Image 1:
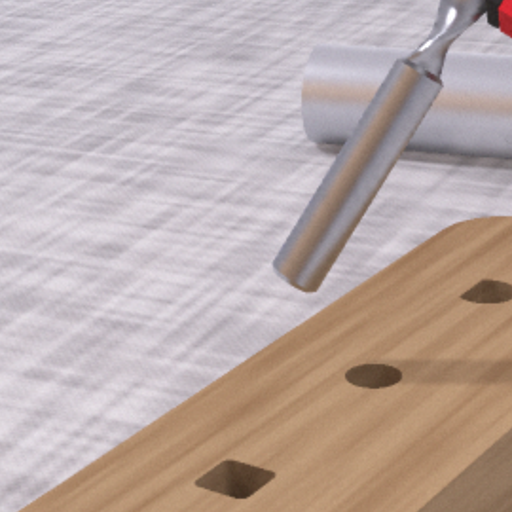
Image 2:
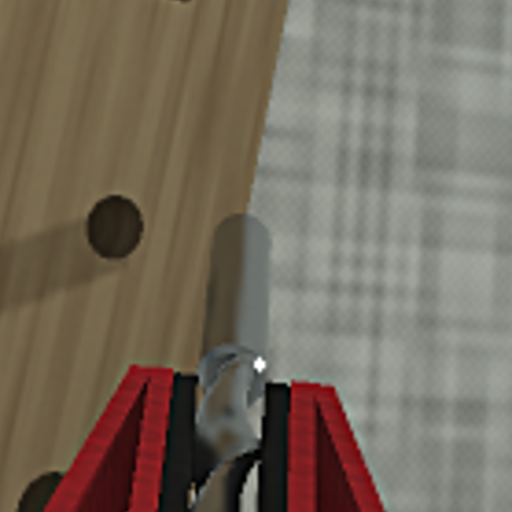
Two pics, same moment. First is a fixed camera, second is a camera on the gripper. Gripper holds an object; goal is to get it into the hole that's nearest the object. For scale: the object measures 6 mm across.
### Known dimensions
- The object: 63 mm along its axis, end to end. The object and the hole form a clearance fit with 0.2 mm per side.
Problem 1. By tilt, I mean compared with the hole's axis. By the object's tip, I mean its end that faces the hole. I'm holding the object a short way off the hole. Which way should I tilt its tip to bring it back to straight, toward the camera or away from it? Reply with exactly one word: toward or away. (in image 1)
away
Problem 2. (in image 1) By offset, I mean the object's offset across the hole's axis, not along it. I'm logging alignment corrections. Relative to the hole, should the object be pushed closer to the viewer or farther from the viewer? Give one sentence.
It should be pushed closer to the viewer.
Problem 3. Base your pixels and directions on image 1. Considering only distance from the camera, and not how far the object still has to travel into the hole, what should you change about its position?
Move it closer to the camera
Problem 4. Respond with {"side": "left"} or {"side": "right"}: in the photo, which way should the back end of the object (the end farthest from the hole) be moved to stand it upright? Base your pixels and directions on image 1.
{"side": "left"}
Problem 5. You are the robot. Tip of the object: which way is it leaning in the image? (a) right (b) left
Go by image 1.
b
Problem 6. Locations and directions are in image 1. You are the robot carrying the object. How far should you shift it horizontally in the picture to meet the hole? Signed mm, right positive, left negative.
+9 mm
